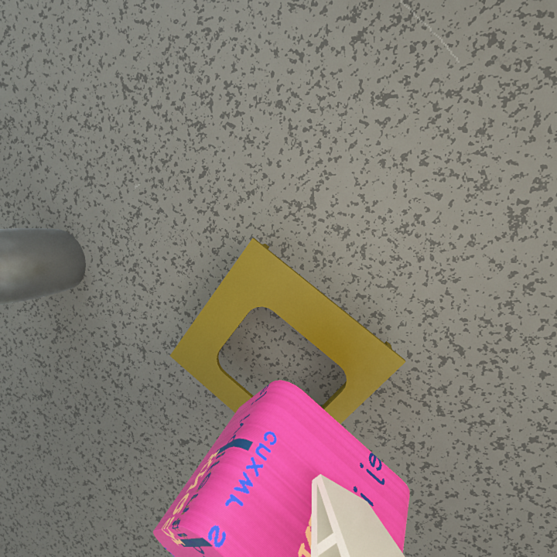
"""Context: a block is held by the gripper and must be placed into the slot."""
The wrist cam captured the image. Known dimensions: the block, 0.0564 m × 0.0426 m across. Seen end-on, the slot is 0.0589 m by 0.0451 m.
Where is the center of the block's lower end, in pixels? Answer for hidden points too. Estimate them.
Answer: (313, 449)
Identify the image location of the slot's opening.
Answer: (278, 369)
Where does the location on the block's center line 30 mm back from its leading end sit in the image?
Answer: (274, 545)
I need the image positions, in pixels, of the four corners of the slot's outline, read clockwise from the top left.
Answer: (258, 299), (354, 378), (296, 436), (210, 361)
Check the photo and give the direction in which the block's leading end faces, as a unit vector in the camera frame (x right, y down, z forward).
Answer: [0.45, -0.47, 0.76]
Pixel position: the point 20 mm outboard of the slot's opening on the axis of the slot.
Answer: (267, 391)
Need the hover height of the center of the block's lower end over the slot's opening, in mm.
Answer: 40.6 mm
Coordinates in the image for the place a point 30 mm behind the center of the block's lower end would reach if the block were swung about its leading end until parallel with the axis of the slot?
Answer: (298, 532)
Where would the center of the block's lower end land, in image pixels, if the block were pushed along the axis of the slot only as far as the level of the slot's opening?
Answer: (324, 388)
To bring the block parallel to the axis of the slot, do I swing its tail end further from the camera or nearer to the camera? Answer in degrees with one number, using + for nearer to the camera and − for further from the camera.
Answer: 22
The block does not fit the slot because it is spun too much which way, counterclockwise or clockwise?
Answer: clockwise
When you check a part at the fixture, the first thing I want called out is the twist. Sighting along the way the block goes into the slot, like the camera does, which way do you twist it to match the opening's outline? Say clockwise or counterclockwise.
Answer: counterclockwise
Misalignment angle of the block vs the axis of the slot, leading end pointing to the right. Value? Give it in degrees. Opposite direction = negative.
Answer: 8
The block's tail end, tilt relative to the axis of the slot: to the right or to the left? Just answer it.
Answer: left
